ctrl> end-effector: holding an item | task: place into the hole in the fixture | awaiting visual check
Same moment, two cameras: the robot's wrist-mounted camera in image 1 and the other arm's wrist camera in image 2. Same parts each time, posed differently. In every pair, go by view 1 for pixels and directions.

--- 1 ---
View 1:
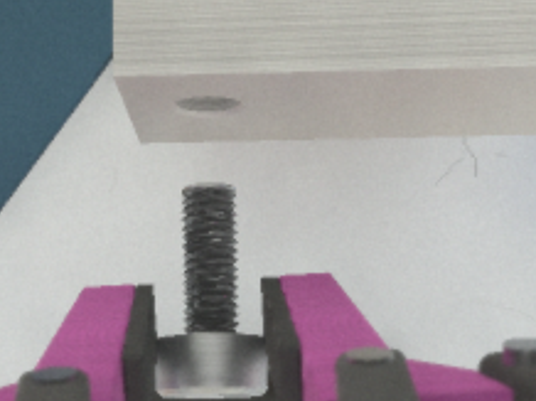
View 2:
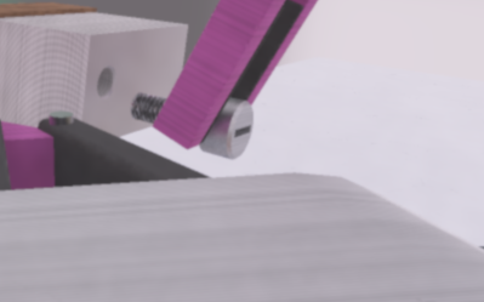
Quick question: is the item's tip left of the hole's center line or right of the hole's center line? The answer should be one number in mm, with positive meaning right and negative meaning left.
0.1

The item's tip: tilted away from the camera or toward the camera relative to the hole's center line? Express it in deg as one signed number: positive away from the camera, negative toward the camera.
0

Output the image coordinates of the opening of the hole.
(207, 107)

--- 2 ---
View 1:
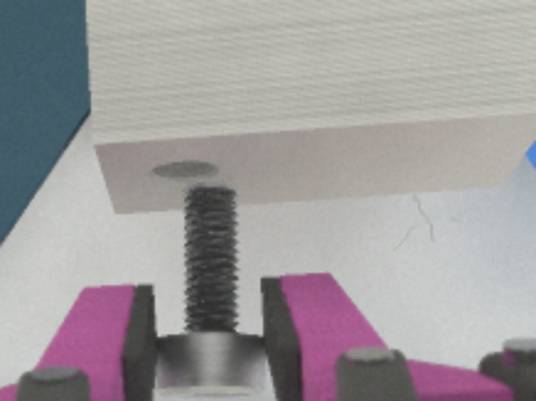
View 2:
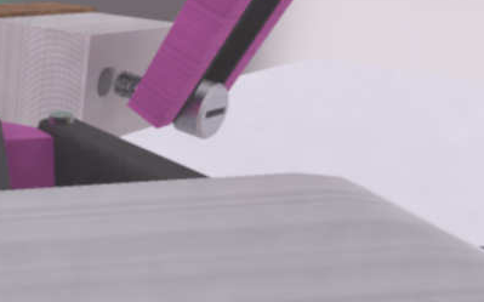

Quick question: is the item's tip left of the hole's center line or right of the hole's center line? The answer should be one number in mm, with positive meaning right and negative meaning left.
3.6

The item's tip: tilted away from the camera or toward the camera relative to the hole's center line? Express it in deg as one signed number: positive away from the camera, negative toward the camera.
-4

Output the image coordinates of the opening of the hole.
(184, 172)
